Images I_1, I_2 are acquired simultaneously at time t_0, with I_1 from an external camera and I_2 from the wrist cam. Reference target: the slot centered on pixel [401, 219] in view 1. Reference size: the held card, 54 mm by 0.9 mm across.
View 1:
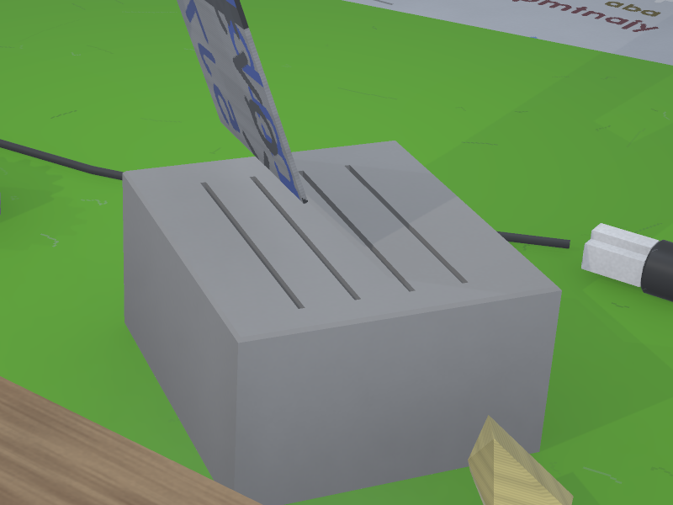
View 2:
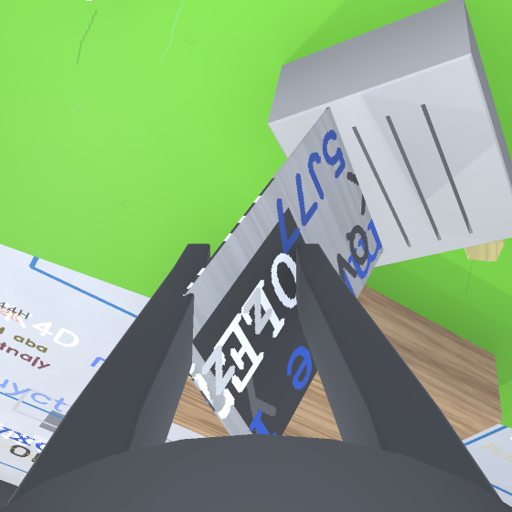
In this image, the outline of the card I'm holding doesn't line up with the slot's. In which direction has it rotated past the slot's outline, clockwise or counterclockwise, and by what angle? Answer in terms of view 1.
Clockwise, 2.0°.
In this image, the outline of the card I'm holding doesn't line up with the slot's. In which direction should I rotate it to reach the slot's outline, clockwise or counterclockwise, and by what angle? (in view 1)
Counterclockwise, 2.0°.
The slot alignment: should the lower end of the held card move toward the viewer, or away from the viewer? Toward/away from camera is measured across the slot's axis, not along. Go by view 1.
toward
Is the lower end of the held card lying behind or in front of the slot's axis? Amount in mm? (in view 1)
behind, 3 mm
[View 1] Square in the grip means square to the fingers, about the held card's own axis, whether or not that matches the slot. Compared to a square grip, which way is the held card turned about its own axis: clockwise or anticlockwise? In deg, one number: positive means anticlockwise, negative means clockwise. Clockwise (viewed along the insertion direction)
26.8
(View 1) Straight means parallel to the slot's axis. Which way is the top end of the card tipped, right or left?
It's tipped left.
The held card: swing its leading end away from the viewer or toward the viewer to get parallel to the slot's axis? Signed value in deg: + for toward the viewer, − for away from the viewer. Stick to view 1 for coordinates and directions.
1.2
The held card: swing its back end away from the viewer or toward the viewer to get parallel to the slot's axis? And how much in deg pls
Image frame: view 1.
away, 1.2°
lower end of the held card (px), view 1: [261, 159]
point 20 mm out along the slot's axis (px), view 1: [409, 124]
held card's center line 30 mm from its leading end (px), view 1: [210, 16]
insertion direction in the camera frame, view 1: [-0.05, 0.89, 0.45]
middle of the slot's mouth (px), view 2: [448, 174]
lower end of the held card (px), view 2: [357, 183]
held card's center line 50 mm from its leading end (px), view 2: [283, 298]
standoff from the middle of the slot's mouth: 10 mm
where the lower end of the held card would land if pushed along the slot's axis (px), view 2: [359, 163]
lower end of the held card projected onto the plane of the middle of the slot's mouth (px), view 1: [259, 205]
